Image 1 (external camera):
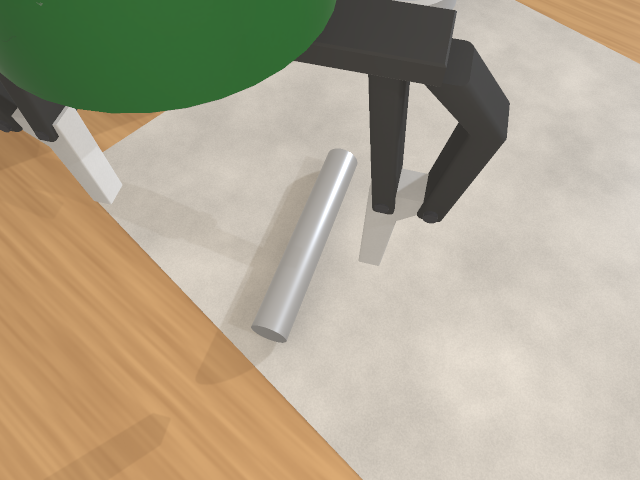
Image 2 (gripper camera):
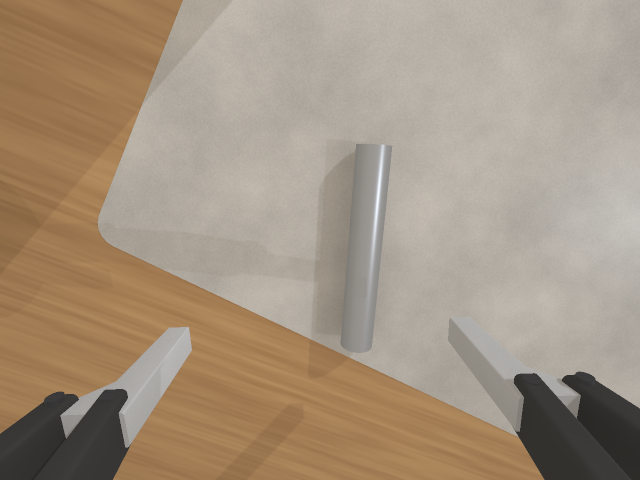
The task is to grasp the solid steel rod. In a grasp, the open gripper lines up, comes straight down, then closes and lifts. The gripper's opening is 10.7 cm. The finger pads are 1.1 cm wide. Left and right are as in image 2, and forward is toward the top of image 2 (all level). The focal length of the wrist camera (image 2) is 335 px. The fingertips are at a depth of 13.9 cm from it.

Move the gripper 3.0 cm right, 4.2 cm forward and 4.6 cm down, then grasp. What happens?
It's held firmly, and lifts cleanly.
